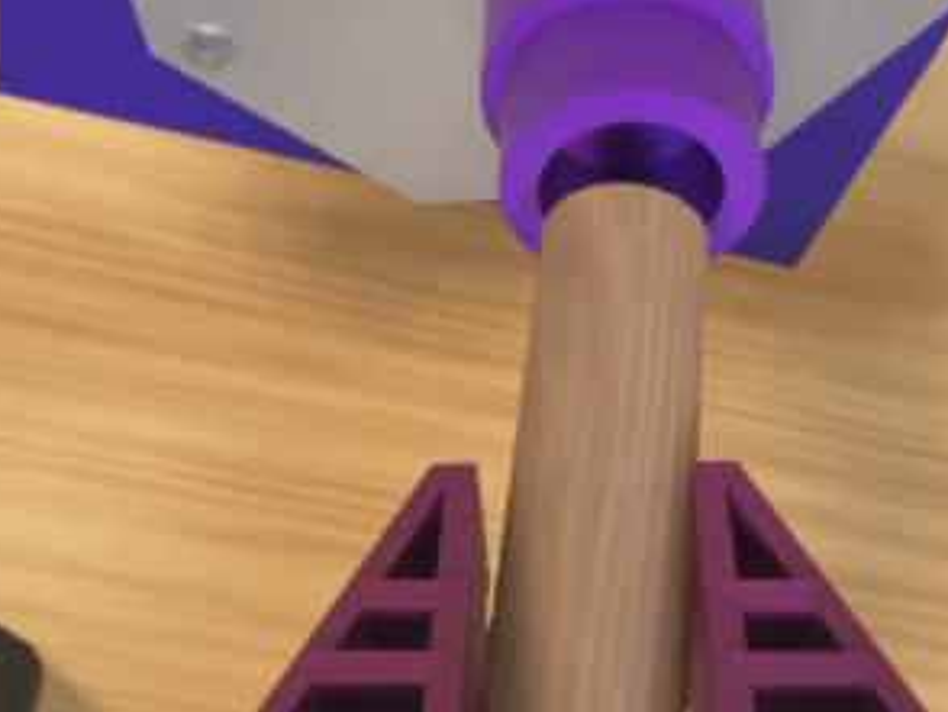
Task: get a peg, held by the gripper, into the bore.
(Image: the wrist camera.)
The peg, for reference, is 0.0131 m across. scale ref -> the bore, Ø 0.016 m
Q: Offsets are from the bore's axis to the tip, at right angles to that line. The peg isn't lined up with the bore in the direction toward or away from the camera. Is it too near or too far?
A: Too near
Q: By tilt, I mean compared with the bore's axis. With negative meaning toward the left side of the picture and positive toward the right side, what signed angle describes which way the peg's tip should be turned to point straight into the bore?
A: -6°
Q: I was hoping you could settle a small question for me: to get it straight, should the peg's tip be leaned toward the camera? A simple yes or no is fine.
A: No
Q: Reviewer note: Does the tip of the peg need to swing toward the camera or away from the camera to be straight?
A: The tip needs to swing 3° away from the camera.
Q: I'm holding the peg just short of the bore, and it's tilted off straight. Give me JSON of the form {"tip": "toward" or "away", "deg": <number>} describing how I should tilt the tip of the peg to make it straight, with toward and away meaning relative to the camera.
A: {"tip": "away", "deg": 3}
